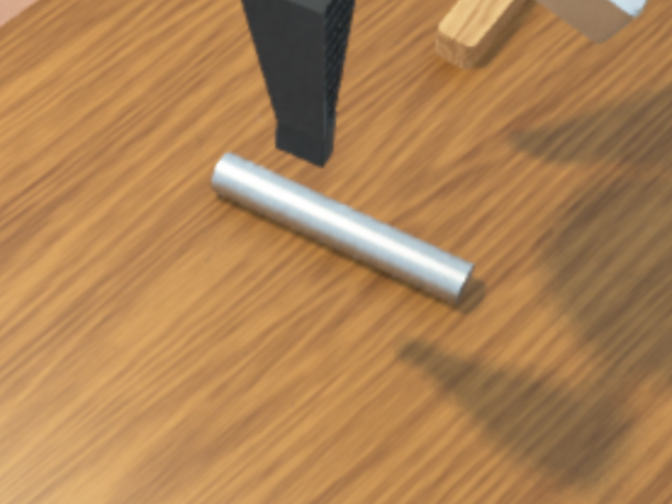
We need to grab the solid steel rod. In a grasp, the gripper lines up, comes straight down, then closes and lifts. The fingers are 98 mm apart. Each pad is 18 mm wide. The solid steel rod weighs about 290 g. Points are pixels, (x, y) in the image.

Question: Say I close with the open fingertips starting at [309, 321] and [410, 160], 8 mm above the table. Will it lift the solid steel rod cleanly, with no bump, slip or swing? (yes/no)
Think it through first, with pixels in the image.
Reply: Way in: clear.
The fingers overlap it by 12 mm from their tips.
Width at the pads: 19 mm
Once gripped, the pads press on it head-on.
Weight: about 290 g
Center of mass: [340, 226], 11 mm horizontally from the middle of where it's gripped
The pads can hold that.
Answer: yes
